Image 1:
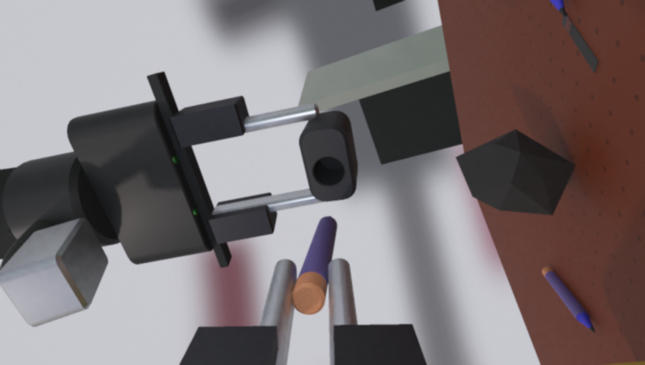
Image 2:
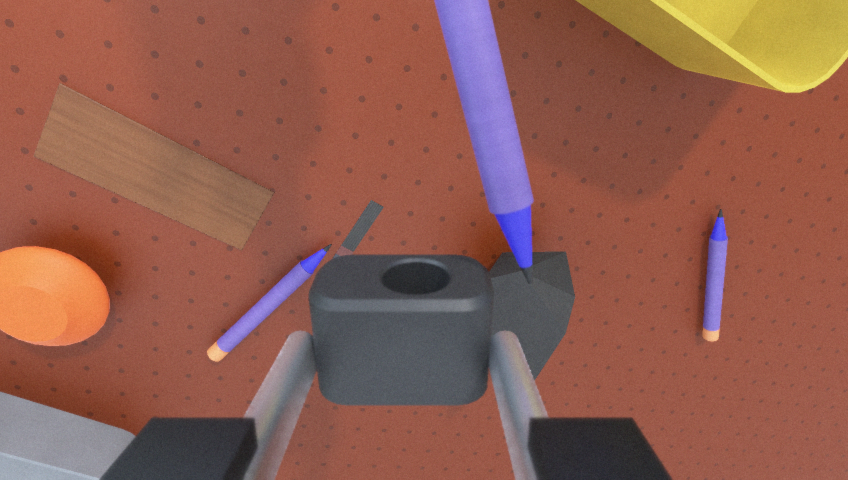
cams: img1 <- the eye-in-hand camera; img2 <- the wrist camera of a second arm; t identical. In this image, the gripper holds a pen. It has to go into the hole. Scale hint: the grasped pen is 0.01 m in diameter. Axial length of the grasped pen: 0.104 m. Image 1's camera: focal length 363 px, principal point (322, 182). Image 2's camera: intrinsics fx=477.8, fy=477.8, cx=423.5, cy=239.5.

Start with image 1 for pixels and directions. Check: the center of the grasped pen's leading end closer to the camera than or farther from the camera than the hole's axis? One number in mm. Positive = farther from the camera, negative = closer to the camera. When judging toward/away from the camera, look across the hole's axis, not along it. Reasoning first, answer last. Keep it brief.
Image 1: leading end at (330, 216), hole at (328, 172)
Image 2: leading end at (530, 283), hole at (415, 275)
Let g be the gap along the axis, d the offset away from image 1's camera, and s the offset to the right in image 1
s ≈ 6.2 mm
In image 1 it looks 24.5 mm out along the axis: 0.42 g + 0.91 d - 0.03 s = 24.5
In image 2 it looks -2.1 mm out along the axis: 0.87 g - 0.19 d + 0.45 s = -2.1
Solving: g = 0.3 mm, d = 27.0 mm
Final answer: +27.0
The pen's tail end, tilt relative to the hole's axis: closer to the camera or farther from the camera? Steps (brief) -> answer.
Leading end at (330, 216)
50 mm back along its center line: (323, 243)
If it were straight, that would be at (318, 273)
The difference has a component of 27.1 px closer to the camera
At about 1.81 px/mm, that's 27.1 / 1.81 = 15.0 mm
Its tail end leans asin(15.0 / 50) = 17° that way, so its leading end points farther from the camera
Final answer: Closer
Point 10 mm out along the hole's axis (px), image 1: (326, 179)
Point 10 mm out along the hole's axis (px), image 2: (415, 238)
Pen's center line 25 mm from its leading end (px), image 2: (506, 184)
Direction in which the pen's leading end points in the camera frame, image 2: [0.29, 0.90, 0.32]
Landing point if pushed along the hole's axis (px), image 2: (530, 284)
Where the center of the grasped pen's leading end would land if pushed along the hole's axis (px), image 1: (330, 216)
